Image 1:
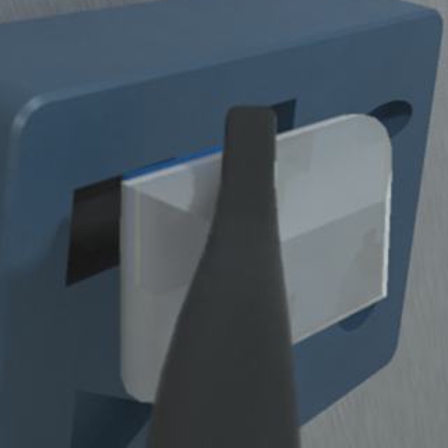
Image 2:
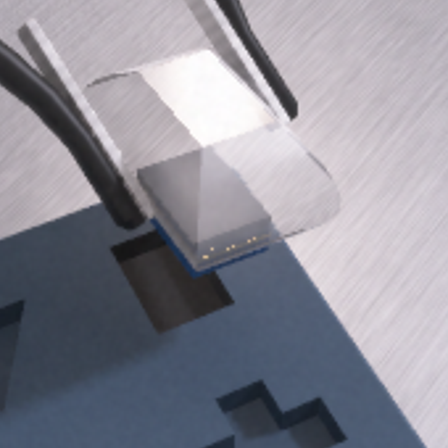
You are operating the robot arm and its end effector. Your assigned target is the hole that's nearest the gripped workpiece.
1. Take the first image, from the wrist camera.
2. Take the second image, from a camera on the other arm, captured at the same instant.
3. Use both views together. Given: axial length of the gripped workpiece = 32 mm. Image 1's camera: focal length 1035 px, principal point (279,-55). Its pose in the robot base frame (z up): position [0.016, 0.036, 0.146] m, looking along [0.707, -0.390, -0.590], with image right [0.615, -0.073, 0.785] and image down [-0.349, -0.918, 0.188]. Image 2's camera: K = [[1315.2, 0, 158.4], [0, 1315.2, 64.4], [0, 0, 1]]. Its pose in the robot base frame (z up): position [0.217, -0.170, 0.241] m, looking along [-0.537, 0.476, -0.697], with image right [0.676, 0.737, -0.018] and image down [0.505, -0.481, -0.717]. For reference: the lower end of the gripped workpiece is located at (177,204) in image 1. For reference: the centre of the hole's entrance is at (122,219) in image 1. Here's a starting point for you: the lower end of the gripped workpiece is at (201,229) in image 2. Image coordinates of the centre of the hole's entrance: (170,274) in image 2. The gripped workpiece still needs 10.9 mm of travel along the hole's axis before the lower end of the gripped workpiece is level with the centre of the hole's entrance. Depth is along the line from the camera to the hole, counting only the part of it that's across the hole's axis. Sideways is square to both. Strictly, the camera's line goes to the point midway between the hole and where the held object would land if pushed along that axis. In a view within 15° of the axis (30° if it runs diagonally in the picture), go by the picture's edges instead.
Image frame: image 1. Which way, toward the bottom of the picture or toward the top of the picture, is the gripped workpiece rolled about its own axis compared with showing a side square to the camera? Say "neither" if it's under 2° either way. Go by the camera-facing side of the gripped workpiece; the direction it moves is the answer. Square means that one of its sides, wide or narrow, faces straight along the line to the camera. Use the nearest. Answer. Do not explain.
Down
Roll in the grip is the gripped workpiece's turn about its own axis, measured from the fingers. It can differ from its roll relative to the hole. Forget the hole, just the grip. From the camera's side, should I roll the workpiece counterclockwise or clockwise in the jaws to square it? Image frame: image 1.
counterclockwise
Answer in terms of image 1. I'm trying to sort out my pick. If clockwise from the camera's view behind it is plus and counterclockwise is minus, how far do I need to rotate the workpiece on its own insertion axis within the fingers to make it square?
-11°
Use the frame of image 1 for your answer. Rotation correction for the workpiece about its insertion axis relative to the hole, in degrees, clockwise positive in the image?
+2
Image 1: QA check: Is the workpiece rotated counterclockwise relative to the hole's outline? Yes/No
Yes
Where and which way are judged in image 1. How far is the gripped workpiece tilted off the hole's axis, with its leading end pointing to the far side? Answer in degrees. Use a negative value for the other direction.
8
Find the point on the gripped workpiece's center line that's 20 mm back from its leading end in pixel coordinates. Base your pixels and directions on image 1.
(268,245)
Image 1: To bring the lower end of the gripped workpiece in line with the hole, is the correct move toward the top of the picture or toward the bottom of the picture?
Down
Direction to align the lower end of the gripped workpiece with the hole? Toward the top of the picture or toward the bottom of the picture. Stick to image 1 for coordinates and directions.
Down
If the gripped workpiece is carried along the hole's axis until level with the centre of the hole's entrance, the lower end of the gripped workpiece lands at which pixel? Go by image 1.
(128,182)
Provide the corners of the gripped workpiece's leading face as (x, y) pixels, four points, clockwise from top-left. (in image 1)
(122,174), (228,143), (226,232), (121,271)
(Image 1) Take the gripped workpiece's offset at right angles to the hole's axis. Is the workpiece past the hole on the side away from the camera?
No
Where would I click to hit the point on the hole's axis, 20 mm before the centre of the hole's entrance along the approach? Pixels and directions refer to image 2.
(169,207)
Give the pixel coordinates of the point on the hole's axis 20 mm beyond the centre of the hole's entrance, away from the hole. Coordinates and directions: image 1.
(215,265)
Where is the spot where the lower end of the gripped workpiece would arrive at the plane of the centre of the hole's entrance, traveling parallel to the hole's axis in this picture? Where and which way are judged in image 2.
(200,264)
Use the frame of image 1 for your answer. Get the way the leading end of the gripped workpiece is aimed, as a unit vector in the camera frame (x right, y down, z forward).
[-0.71, -0.12, 0.69]
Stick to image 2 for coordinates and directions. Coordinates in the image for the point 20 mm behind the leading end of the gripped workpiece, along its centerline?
(203,146)
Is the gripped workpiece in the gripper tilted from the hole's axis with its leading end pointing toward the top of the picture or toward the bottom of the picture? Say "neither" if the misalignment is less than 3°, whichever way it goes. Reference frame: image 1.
neither
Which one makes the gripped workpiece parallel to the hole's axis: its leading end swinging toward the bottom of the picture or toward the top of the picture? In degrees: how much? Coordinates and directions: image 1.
0°
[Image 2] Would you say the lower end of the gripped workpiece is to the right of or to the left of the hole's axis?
Right
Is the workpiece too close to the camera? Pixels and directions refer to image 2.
No.
